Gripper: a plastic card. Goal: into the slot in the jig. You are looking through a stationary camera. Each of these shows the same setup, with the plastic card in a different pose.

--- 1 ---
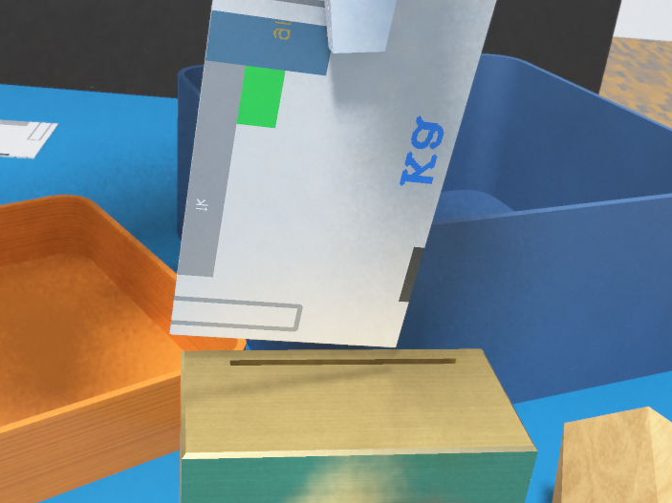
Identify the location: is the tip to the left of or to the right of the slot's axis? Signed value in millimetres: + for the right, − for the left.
-15
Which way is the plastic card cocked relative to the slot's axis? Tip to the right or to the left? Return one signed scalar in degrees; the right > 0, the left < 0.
-6
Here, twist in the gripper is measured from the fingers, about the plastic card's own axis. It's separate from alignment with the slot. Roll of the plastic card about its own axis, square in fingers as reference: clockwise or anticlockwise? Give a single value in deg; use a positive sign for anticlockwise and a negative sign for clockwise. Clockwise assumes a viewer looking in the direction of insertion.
1
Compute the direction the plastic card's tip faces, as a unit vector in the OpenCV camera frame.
[-0.18, 0.85, 0.50]

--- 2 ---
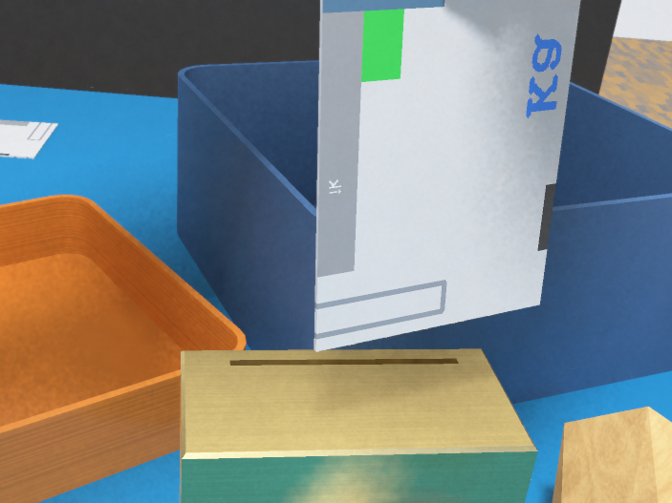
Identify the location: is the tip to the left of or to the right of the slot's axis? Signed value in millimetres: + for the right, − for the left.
18
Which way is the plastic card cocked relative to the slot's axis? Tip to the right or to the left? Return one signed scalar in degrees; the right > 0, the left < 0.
4
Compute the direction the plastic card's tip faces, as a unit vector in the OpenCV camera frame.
[-0.01, 0.91, 0.41]

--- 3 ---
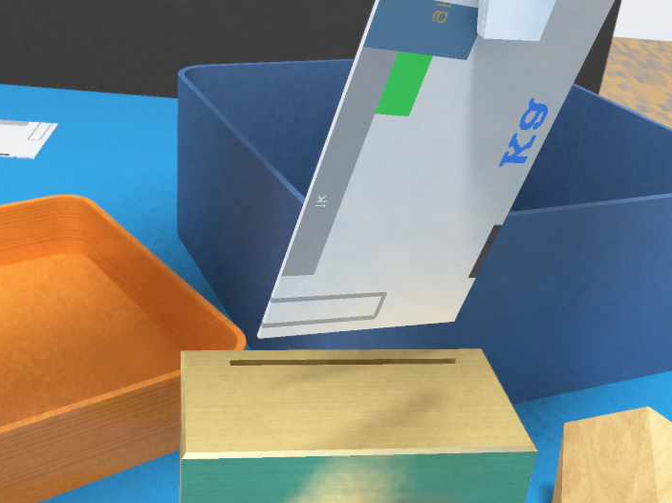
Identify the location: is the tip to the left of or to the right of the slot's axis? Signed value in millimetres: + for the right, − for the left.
3
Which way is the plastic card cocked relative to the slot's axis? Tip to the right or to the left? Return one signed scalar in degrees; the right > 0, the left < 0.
-13
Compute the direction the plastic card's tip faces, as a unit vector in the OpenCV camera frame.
[-0.29, 0.80, 0.52]

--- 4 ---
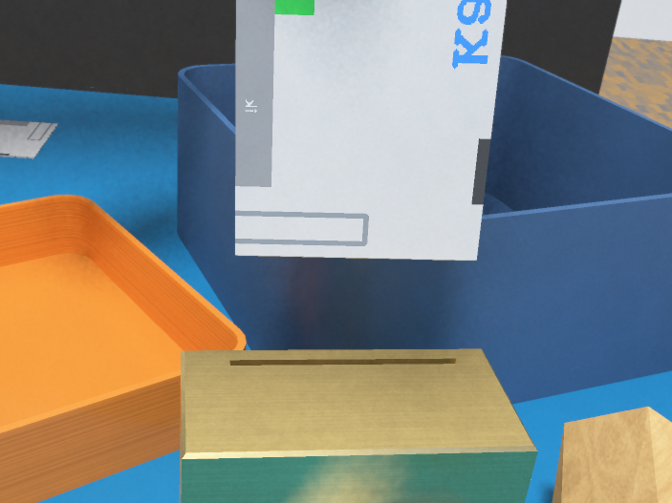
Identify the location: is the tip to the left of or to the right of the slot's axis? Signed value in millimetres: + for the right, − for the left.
0
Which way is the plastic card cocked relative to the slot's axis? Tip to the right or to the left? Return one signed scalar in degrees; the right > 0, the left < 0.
3
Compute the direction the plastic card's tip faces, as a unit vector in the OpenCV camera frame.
[-0.03, 0.92, 0.38]

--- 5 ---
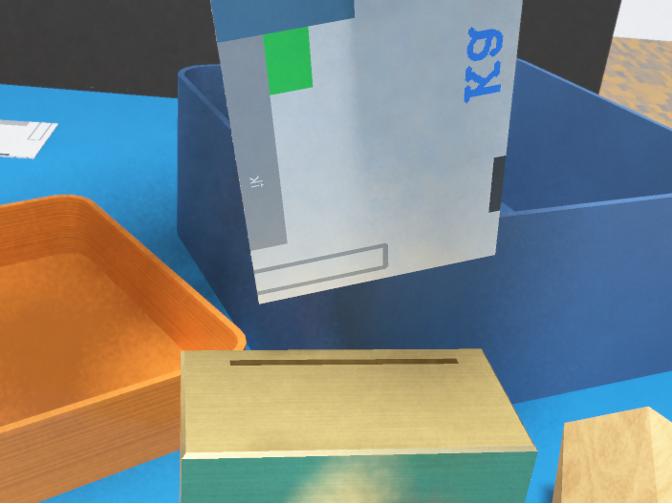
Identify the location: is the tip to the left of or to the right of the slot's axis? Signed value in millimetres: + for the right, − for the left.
5
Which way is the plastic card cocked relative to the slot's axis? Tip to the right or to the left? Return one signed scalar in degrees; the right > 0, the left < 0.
6
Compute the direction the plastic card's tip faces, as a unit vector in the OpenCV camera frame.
[0.08, 0.70, 0.71]

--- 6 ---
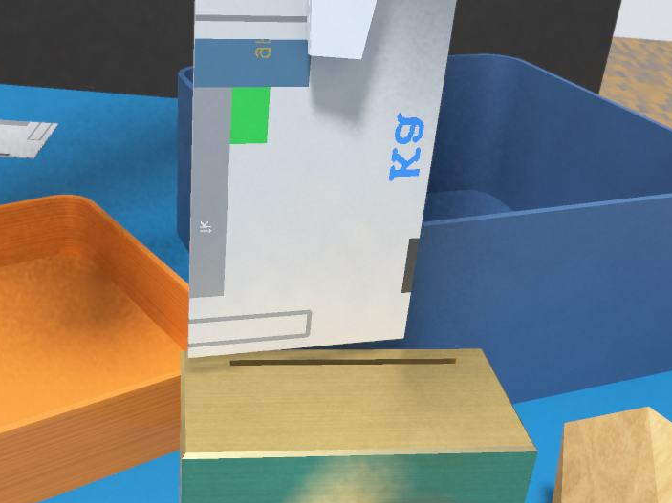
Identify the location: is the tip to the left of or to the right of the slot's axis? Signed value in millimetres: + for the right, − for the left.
-11
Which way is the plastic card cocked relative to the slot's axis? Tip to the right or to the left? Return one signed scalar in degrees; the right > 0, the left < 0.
0
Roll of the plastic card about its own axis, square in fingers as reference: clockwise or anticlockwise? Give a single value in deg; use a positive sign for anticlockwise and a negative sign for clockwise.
9
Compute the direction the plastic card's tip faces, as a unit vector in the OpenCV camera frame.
[-0.07, 0.88, 0.47]
